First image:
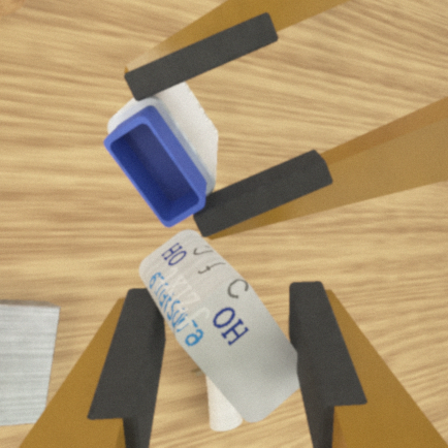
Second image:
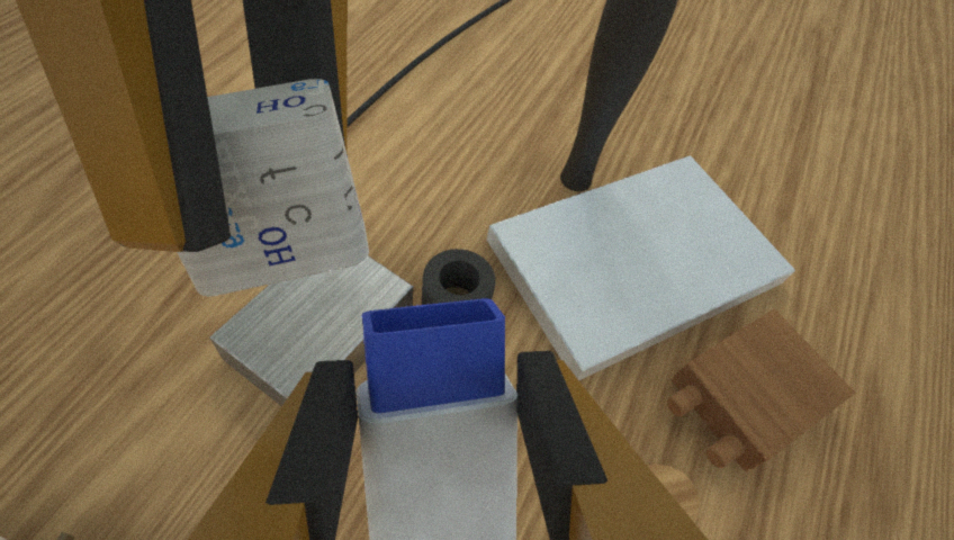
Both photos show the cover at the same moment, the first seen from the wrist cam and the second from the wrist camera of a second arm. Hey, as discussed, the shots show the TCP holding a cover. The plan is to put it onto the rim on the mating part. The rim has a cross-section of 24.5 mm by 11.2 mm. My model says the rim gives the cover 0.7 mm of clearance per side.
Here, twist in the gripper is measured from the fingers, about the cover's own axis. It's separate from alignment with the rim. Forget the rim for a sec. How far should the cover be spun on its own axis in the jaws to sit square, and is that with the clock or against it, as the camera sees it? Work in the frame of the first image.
30.6 degrees with the clock
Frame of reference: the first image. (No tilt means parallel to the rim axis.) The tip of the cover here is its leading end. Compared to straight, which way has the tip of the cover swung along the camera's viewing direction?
Away from the camera
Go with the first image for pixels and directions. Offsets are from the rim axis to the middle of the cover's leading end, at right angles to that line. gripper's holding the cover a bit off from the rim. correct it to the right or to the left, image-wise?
to the left
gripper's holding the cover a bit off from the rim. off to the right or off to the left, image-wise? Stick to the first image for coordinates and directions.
to the right
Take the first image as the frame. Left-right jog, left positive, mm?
14.0 mm
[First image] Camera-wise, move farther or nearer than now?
Nearer
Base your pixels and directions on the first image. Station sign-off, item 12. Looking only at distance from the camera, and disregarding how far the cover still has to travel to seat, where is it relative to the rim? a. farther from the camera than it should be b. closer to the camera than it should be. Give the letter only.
a
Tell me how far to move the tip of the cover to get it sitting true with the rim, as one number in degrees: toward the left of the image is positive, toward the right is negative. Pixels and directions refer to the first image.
-19.9°
